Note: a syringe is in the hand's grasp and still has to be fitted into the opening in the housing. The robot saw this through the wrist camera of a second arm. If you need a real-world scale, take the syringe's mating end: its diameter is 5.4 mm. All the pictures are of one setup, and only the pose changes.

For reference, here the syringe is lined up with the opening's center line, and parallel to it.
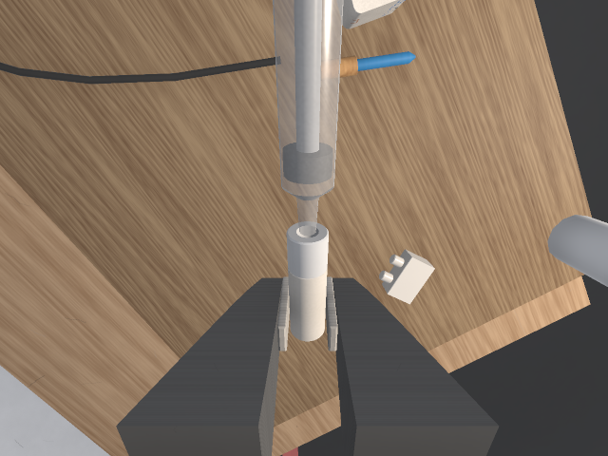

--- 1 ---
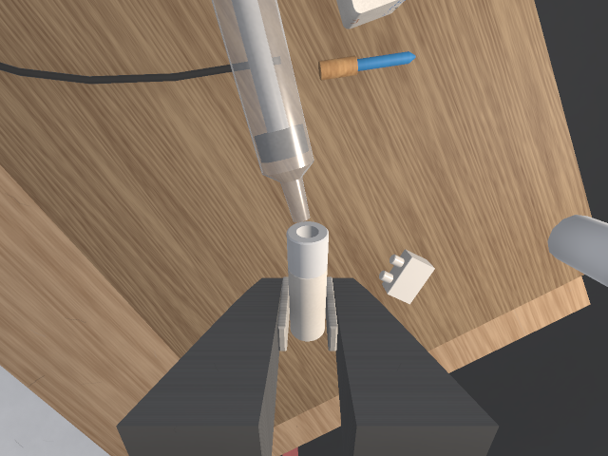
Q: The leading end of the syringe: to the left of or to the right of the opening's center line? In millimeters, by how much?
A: 1.5 mm left
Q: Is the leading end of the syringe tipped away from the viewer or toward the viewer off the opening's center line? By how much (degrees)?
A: 13° toward
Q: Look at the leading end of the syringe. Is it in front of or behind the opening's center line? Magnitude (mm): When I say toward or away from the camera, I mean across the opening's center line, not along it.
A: 1.4 mm in front
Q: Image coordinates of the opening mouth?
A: (307, 231)
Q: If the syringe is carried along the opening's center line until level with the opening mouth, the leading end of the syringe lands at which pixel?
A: (301, 234)
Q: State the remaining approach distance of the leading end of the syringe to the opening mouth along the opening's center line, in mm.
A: 4.6 mm

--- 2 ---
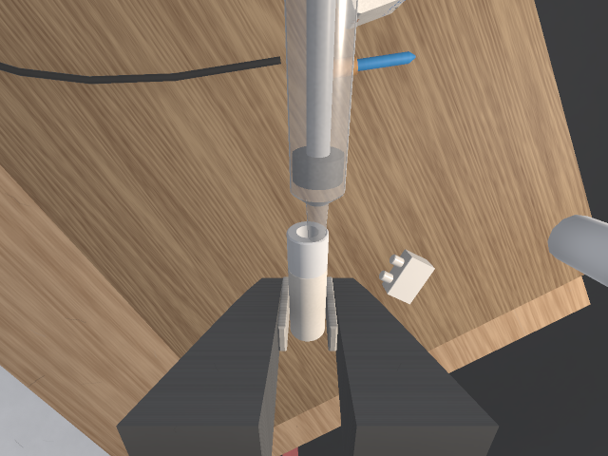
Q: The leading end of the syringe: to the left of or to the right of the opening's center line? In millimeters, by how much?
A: 2.3 mm right
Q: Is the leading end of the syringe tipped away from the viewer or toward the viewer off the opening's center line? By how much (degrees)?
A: 0°
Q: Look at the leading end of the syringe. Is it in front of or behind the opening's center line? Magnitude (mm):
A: 2.9 mm in front
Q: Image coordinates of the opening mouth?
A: (307, 231)
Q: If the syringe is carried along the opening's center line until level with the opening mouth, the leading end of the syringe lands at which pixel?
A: (316, 237)
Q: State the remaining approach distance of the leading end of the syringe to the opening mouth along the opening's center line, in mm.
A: 0.2 mm

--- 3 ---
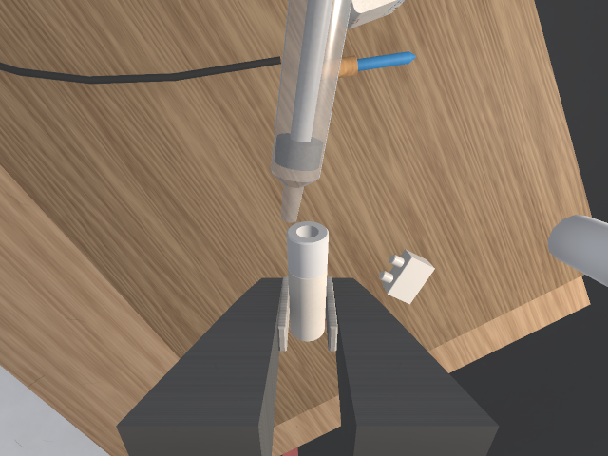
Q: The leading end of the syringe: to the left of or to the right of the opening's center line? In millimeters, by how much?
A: 5.0 mm left
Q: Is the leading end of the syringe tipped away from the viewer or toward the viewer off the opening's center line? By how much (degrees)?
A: 4° toward
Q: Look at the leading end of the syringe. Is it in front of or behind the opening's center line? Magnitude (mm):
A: 5.7 mm behind
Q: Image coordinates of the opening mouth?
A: (307, 231)
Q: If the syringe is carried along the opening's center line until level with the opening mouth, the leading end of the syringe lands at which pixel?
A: (288, 220)
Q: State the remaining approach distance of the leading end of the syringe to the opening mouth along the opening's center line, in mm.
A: 0.5 mm

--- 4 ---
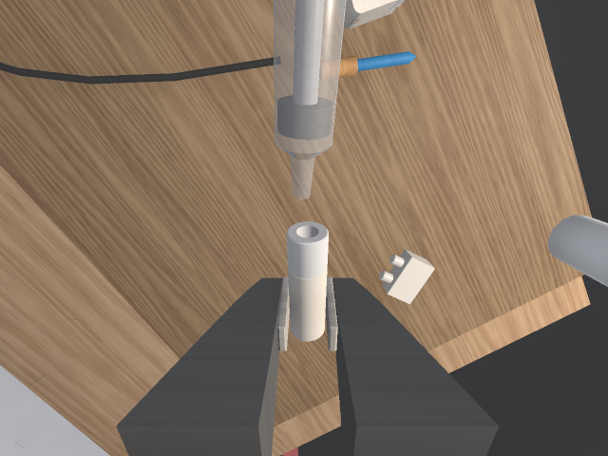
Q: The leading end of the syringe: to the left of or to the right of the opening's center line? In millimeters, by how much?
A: 1.6 mm left
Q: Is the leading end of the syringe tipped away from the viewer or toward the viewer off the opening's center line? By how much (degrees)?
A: 3° away
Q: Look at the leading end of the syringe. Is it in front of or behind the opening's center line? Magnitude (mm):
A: 0.4 mm behind
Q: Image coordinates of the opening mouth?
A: (307, 231)
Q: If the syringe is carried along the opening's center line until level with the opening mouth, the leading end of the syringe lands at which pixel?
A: (301, 230)
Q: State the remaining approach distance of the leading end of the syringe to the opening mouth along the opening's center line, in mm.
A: 10.5 mm

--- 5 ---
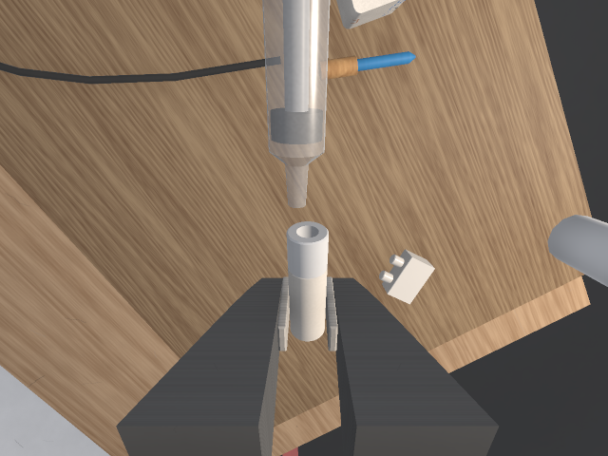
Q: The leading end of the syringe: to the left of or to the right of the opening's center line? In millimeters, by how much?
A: 2.7 mm left
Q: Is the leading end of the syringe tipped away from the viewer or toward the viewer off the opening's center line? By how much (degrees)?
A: 5° toward
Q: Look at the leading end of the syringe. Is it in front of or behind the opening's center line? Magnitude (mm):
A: 0.5 mm in front
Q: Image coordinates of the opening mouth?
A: (307, 231)
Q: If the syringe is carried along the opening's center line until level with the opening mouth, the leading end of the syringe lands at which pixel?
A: (297, 232)
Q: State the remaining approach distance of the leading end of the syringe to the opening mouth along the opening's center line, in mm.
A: 8.3 mm

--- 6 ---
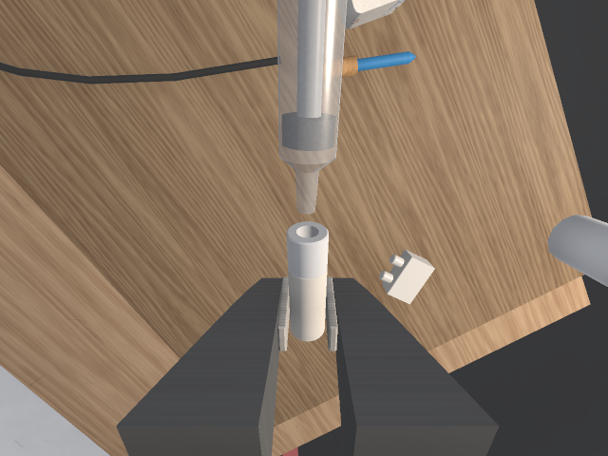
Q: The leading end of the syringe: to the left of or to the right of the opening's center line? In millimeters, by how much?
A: 0.4 mm left
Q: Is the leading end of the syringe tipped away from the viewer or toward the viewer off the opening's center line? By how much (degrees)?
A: 5° toward
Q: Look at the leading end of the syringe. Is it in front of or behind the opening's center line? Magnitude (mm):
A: 2.3 mm in front
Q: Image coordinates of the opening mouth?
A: (307, 231)
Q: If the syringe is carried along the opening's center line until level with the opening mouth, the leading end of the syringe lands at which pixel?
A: (306, 236)
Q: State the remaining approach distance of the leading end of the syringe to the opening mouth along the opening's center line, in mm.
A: 7.6 mm

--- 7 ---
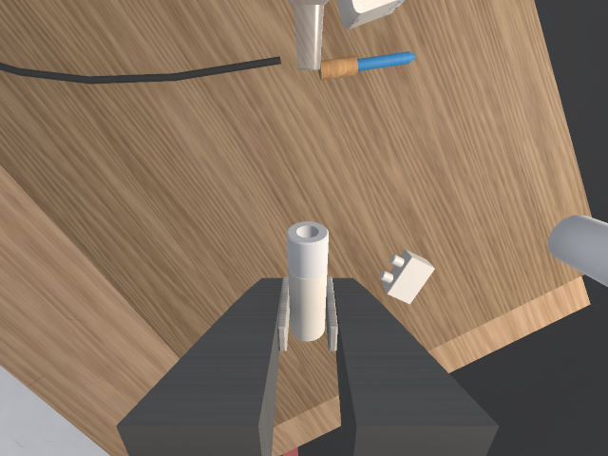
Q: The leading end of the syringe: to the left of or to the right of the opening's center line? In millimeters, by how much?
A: 0.2 mm right
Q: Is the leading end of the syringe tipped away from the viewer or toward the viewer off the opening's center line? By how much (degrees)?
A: 1° toward
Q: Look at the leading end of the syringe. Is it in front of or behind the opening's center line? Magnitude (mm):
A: 0.1 mm in front
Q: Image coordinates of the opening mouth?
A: (307, 231)
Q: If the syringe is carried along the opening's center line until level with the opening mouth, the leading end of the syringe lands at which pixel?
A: (308, 231)
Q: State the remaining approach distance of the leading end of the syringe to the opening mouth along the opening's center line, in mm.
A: 38.4 mm
